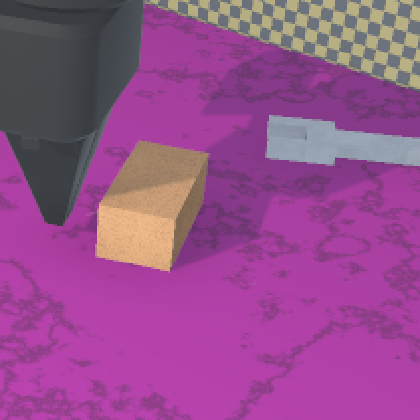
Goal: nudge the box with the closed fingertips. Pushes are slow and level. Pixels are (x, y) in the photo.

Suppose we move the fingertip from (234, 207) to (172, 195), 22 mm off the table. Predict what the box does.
It slides along with almost no turn.
